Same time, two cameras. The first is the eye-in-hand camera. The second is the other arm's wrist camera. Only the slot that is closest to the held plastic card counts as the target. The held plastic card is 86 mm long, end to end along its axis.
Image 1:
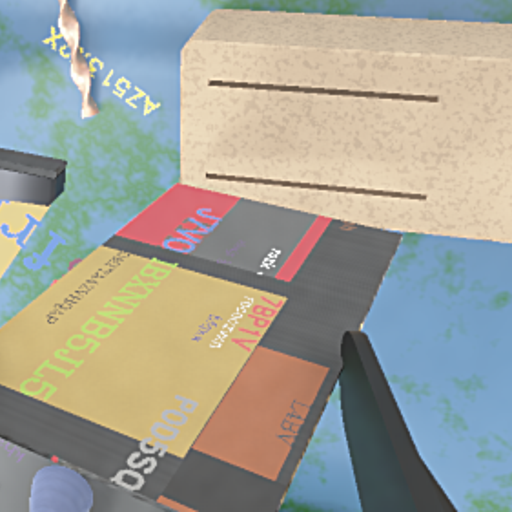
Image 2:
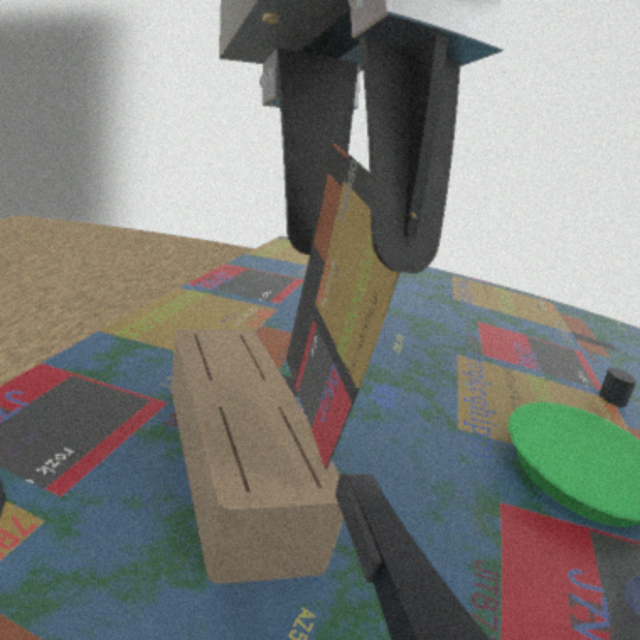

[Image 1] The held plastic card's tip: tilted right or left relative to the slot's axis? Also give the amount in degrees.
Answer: right, 15°

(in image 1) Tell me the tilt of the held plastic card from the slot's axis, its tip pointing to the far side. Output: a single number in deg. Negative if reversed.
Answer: 0

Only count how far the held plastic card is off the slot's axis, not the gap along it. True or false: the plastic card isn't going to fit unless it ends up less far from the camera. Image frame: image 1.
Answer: False

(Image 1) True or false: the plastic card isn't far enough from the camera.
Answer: True

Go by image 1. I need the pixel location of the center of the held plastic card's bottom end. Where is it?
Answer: (282, 208)

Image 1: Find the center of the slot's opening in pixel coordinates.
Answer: (313, 186)

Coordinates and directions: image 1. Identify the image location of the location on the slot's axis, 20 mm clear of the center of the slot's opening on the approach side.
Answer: (309, 224)

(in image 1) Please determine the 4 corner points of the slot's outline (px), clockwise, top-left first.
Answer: (209, 173), (423, 194), (422, 200), (209, 178)

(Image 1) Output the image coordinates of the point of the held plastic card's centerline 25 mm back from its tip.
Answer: (241, 257)

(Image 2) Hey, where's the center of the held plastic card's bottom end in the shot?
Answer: (304, 409)

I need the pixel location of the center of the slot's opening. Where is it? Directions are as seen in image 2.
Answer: (297, 443)

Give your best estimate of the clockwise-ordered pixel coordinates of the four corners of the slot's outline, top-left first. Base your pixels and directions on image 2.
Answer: (277, 407), (281, 407), (321, 486), (317, 487)

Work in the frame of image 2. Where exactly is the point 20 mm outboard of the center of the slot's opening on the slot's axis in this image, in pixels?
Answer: (307, 396)

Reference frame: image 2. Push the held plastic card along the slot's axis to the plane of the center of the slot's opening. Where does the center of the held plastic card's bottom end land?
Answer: (295, 453)

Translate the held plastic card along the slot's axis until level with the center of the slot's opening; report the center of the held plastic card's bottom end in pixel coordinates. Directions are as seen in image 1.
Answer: (288, 174)

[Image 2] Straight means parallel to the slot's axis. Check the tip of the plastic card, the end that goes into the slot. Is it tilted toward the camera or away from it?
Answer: Away from it

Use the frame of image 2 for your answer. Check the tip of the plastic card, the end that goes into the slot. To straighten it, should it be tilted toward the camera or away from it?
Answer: Toward the camera
